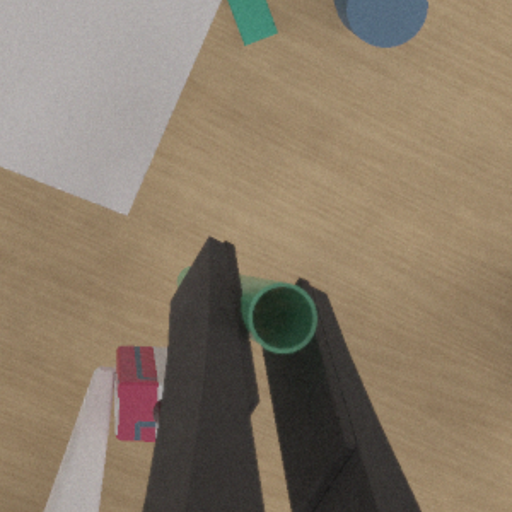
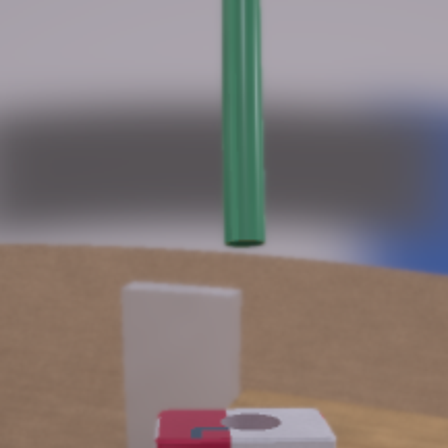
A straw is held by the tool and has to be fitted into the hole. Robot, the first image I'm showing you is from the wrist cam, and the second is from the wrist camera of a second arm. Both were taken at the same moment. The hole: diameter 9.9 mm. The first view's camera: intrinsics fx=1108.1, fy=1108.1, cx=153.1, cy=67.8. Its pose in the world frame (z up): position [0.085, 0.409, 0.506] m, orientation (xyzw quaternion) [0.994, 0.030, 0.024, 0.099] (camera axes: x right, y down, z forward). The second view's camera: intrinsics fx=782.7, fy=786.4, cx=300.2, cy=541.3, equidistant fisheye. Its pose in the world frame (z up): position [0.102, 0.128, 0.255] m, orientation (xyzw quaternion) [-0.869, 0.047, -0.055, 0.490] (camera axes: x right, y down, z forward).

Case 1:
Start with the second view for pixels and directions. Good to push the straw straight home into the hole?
Not yet. Swing the straw's tail end 3° right and 14° towards the camera, pivoting on its leading end. Shift the straw 1.8 mm right and 47.0 mm towards the camera. Then push it straight in.
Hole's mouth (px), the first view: (169, 412)
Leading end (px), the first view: (193, 282)
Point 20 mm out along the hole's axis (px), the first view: (174, 441)
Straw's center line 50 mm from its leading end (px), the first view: (209, 288)
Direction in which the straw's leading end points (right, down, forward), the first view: [-0.04, 0.16, 0.99]
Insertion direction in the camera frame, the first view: [-0.05, -0.09, 0.99]
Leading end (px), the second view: (244, 243)
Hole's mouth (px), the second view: (251, 421)
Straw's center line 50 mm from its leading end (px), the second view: (241, 34)
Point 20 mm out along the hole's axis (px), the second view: (253, 299)
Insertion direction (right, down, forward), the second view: [-0.04, 0.91, 0.42]
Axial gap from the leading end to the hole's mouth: 26.2 mm
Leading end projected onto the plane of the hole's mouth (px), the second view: (242, 362)
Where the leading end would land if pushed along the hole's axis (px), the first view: (185, 256)

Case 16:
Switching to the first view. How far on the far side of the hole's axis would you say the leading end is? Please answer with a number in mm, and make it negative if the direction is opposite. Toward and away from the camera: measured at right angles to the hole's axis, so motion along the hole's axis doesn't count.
-44.8

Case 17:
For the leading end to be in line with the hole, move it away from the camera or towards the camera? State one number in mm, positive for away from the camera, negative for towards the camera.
44.8
